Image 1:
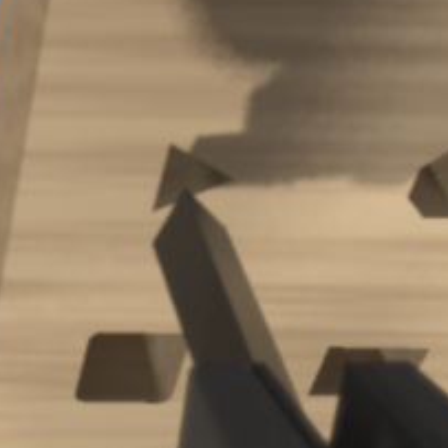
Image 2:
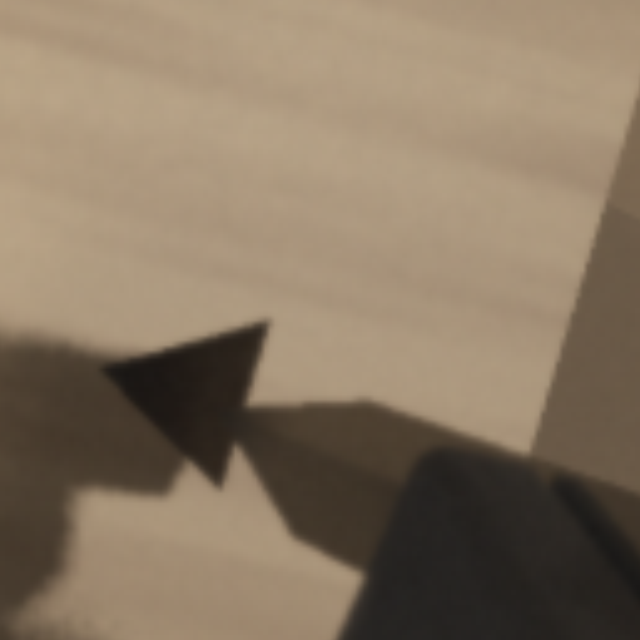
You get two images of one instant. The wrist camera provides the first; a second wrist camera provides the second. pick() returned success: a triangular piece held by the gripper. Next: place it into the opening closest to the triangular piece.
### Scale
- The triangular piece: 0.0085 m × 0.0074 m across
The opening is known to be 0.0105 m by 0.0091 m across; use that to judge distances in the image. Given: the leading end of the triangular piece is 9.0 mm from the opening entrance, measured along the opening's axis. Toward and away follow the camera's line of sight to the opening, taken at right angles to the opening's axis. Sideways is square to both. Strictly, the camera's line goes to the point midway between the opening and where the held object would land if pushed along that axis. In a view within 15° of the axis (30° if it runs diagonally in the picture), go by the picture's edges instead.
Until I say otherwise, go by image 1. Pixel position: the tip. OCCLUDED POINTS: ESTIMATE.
(186, 216)
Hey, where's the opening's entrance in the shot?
(185, 179)
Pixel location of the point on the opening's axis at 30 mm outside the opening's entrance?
(255, 352)
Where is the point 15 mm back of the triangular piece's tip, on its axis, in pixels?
(220, 304)
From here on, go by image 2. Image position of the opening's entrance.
(197, 393)
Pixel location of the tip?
(288, 447)
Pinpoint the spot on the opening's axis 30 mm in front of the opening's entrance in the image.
(421, 484)
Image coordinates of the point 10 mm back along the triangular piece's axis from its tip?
(364, 479)
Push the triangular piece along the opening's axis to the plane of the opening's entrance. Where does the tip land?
(229, 422)
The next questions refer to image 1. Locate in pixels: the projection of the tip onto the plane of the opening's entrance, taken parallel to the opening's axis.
(168, 171)
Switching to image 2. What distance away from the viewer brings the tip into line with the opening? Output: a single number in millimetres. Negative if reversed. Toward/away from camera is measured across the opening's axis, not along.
-2
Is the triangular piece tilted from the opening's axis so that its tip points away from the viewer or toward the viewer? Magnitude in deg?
0 degrees
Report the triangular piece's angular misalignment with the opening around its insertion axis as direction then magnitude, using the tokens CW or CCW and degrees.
CW 13
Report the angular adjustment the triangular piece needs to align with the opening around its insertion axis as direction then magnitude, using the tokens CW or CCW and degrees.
CCW 13
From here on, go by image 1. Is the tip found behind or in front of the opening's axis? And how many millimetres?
2 mm in front
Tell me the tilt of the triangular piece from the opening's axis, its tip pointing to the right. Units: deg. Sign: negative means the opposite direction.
0
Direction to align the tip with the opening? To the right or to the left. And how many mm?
1 mm right
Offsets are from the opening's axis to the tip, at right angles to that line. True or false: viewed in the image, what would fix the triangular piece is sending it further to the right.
True
